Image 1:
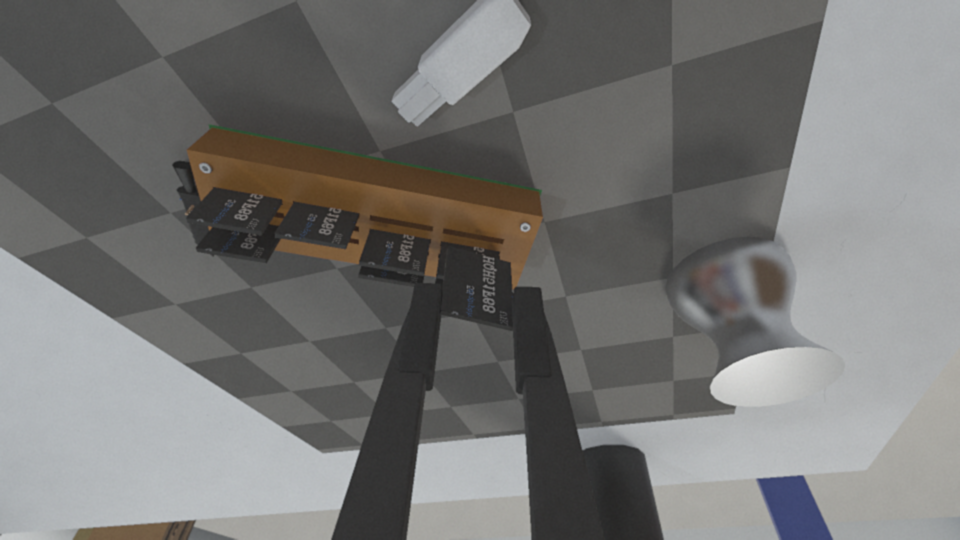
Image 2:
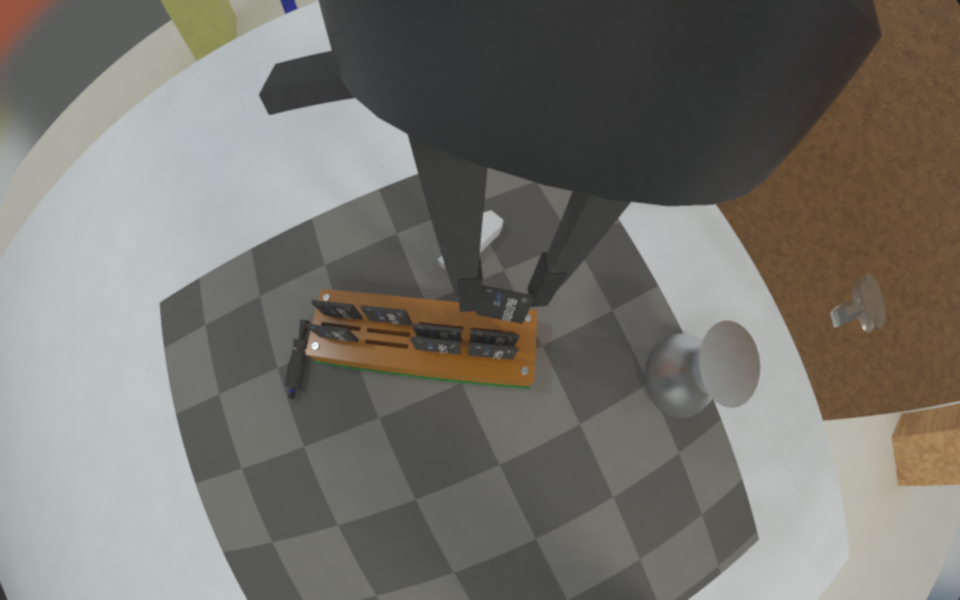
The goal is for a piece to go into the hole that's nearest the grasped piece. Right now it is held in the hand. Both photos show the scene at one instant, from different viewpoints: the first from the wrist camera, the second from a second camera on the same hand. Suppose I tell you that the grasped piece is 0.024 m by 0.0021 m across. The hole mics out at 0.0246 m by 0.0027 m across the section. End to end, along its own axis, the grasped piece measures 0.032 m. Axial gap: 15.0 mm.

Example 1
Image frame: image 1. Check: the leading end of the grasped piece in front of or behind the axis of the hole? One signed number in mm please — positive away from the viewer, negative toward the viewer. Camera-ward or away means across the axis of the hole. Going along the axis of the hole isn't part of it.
-3
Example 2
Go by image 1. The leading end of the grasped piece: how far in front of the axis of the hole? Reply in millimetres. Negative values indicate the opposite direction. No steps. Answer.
3
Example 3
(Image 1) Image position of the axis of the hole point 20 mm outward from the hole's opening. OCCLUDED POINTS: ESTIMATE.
[471, 270]
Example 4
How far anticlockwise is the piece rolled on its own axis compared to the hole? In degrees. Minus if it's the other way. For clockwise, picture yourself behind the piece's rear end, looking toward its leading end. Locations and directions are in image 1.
-6
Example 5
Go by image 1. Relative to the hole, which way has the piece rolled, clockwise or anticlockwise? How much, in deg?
Clockwise, 6 deg
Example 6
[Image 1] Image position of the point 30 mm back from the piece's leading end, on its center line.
[477, 316]
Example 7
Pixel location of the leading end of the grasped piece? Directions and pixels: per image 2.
[499, 317]
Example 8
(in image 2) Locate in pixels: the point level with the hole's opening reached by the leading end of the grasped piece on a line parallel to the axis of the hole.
[497, 326]
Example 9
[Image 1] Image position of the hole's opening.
[473, 236]
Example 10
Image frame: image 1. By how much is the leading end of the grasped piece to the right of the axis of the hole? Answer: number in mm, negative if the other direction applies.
2
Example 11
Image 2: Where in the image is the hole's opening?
[492, 331]
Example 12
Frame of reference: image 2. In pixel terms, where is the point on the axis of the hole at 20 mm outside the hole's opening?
[496, 320]
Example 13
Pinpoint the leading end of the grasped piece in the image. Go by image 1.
[479, 255]
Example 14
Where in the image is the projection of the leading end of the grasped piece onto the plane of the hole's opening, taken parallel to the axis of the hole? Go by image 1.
[480, 230]
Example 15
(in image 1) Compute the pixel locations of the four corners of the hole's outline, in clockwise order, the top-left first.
[443, 228], [504, 239], [502, 244], [442, 233]
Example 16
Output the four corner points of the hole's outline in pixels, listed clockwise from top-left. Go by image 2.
[470, 327], [515, 331], [515, 336], [470, 331]
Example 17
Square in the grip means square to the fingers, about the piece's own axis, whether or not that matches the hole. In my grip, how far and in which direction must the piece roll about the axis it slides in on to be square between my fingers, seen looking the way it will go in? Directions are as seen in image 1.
16° counterclockwise
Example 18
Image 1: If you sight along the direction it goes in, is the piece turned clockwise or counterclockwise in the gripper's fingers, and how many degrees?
Clockwise, 16 degrees
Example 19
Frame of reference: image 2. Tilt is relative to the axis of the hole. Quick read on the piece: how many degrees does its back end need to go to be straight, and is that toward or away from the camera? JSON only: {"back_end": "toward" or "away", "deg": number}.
{"back_end": "toward", "deg": 2}
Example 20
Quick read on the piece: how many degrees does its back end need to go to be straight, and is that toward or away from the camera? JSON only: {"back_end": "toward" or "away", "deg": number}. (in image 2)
{"back_end": "toward", "deg": 2}
